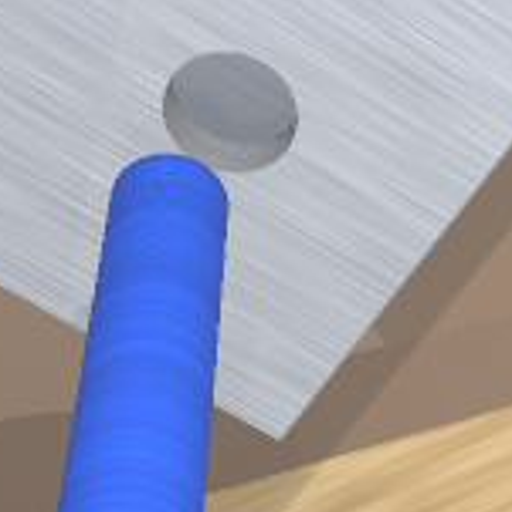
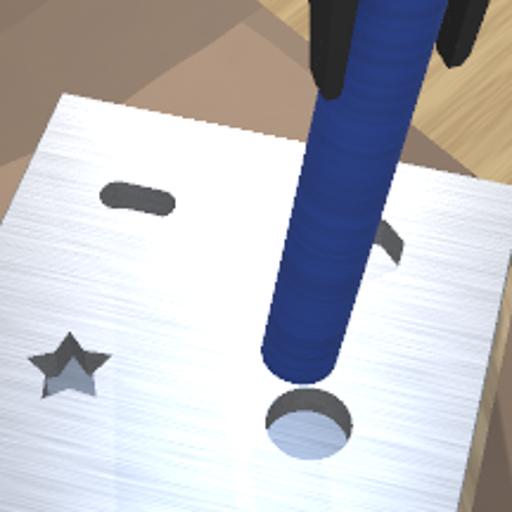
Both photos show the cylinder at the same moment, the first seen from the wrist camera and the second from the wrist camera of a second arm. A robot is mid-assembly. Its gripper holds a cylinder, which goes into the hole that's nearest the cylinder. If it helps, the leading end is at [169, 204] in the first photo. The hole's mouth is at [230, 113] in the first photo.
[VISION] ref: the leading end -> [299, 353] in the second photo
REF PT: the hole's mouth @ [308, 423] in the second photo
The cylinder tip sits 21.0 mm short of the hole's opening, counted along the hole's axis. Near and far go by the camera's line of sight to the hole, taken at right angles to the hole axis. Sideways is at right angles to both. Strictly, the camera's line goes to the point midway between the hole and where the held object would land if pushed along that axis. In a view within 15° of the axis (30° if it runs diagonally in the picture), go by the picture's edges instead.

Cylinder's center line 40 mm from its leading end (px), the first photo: [141, 431]
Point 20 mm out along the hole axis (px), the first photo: [203, 199]
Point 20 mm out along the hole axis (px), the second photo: [318, 352]
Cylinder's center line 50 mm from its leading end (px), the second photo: [365, 103]
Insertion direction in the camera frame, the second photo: [-0.01, 0.49, 0.87]
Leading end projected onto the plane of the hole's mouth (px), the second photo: [290, 428]
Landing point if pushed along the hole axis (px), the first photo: [200, 112]
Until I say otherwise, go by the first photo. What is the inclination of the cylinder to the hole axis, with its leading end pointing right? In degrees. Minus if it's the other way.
-6
